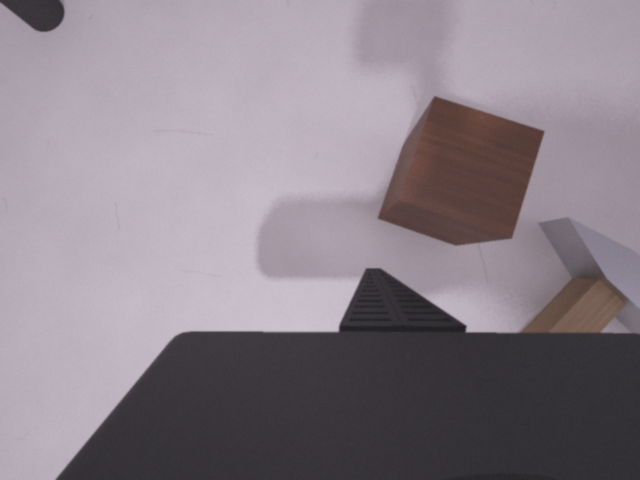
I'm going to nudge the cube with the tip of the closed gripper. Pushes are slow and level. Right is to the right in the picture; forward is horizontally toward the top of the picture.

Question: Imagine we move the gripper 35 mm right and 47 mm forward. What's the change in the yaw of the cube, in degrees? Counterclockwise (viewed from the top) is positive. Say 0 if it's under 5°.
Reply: 0

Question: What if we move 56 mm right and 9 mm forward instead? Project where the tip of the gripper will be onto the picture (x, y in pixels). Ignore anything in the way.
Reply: [471, 266]
